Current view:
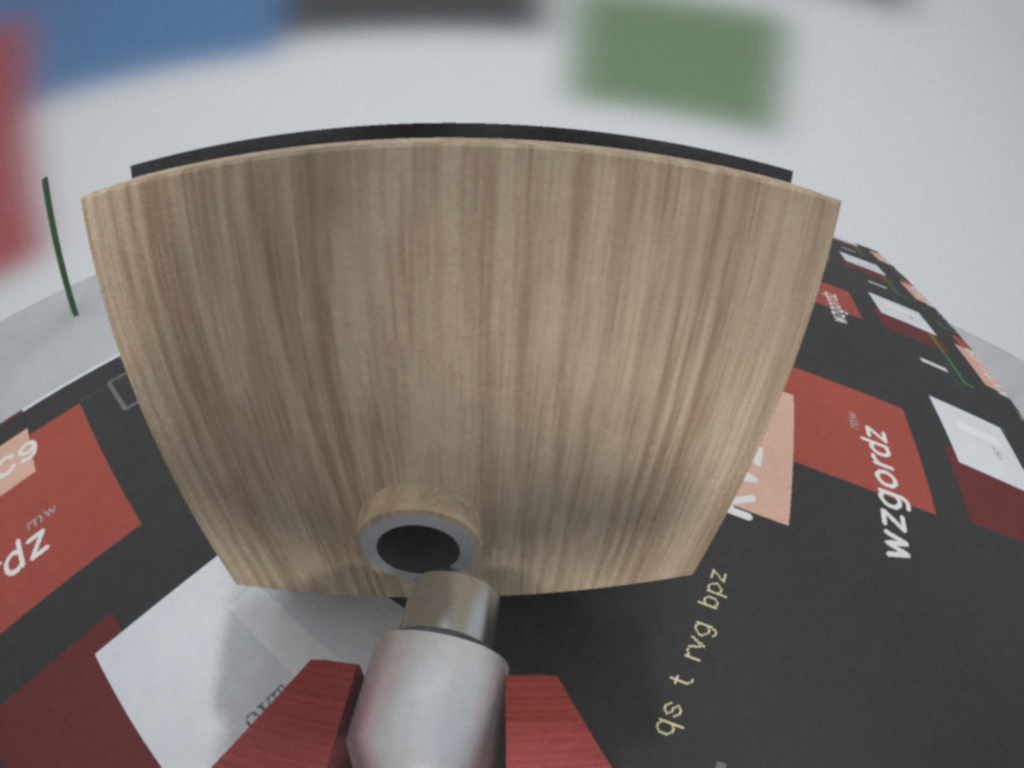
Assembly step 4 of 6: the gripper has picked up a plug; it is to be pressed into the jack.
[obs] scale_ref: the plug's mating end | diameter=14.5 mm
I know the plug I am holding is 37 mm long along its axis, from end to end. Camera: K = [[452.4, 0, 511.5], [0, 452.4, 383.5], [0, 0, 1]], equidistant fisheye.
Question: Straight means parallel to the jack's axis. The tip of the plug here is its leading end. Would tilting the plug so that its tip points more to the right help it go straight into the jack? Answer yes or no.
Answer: no
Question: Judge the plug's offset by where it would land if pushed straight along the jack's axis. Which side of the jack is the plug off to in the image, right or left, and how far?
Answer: Right, 7 mm
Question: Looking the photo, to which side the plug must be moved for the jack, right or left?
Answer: Left
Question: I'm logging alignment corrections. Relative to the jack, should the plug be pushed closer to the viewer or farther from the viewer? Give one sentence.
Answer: It should be pushed farther from the viewer.
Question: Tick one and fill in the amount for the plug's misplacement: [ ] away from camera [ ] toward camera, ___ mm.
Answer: Toward camera, 1 mm
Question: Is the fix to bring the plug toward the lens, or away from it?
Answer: Away from the lens, 1 mm.
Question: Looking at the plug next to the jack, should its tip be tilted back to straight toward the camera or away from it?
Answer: Its tip should be tilted back away from the camera.
